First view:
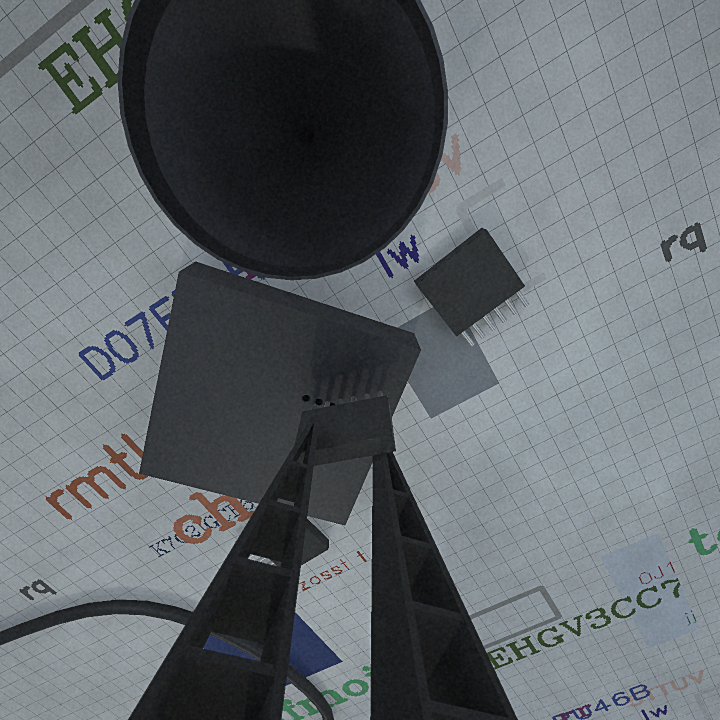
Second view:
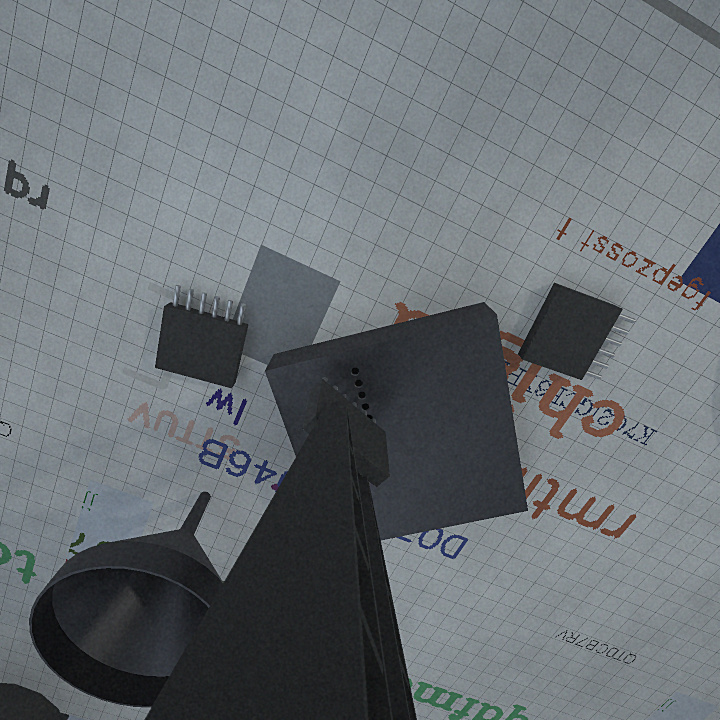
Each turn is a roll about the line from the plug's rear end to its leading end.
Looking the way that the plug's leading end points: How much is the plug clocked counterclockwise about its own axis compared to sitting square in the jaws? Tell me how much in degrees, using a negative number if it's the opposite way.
31
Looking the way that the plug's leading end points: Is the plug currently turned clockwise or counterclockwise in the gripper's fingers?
counterclockwise
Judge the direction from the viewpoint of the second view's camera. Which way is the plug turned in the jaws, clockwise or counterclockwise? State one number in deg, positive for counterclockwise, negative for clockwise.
31
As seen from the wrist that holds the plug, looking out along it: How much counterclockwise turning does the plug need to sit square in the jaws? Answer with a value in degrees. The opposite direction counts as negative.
-31
